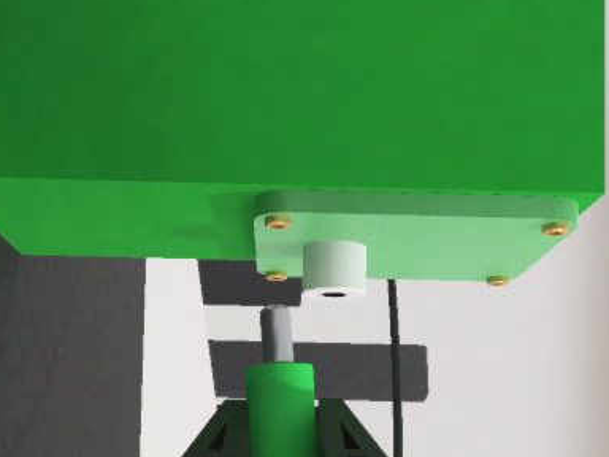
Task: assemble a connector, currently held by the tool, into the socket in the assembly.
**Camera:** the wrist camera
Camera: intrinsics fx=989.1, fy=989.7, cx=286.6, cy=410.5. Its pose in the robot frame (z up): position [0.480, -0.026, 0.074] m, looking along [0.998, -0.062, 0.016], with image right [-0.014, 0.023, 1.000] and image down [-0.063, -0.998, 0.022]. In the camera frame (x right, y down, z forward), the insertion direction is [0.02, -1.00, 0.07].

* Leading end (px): (274, 306)
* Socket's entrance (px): (333, 294)
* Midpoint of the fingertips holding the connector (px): (283, 441)
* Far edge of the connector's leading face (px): (275, 308)
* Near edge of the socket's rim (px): (334, 292)
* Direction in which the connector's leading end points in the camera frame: [-0.06, -1.00, 0.08]
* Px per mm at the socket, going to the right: 4.0
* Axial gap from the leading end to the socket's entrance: 16.2 mm
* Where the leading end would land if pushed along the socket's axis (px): (276, 217)
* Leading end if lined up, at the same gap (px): (332, 358)
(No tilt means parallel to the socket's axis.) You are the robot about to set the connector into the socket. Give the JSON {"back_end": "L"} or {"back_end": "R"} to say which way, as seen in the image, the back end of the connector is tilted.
{"back_end": "R"}
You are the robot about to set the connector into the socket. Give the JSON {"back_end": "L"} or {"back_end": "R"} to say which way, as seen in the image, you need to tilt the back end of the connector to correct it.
{"back_end": "L"}
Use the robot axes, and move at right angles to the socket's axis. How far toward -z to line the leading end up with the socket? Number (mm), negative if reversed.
-14.9
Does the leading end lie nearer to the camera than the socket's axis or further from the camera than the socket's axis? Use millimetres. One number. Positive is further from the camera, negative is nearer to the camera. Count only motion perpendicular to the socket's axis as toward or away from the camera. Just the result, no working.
-71.8
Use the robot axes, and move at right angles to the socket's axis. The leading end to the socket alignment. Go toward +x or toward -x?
+x
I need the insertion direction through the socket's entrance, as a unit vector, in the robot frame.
[0.13, 0.99, 0.00]
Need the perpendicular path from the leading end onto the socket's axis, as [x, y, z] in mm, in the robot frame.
[70.7, -9.6, 14.9]
